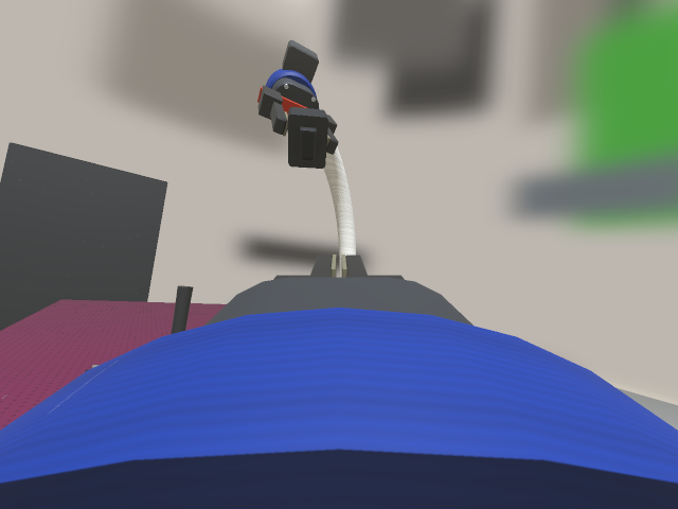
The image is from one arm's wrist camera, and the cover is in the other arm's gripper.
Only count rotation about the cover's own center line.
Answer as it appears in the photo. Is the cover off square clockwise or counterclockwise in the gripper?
Counterclockwise
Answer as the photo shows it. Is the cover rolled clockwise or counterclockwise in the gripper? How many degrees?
Counterclockwise, 19 degrees
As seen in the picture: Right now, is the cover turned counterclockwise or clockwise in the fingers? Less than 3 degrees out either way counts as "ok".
Counterclockwise
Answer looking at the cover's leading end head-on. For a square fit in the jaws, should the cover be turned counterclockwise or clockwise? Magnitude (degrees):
Clockwise, 19 degrees
